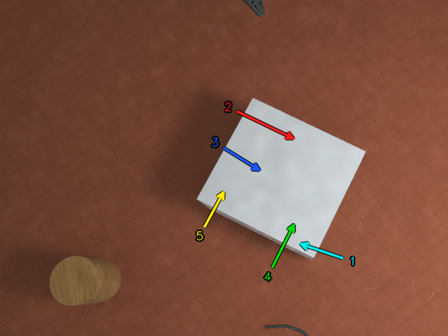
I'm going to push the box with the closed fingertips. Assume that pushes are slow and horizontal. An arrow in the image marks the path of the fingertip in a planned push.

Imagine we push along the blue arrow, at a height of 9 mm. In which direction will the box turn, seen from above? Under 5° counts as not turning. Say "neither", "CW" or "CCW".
neither
